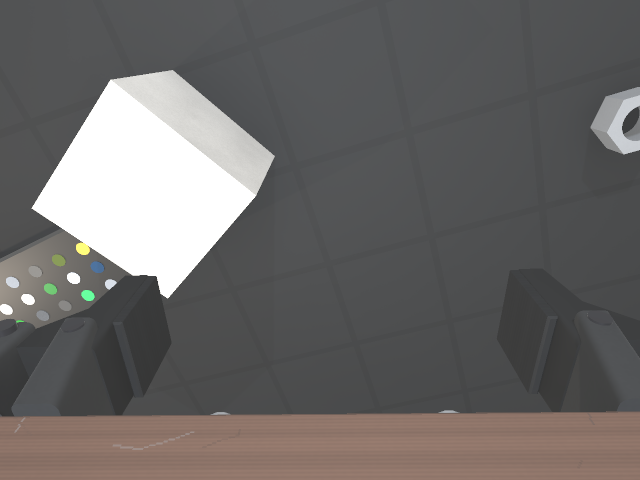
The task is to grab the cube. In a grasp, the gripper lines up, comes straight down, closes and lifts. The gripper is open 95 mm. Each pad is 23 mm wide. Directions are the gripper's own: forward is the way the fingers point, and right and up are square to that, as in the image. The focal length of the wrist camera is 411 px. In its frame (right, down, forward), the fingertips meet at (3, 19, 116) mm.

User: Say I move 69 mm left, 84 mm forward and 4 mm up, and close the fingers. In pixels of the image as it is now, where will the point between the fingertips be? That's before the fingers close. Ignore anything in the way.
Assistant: (181, 198)

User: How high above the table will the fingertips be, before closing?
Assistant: 28 mm

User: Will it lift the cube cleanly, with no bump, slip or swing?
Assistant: Yes.
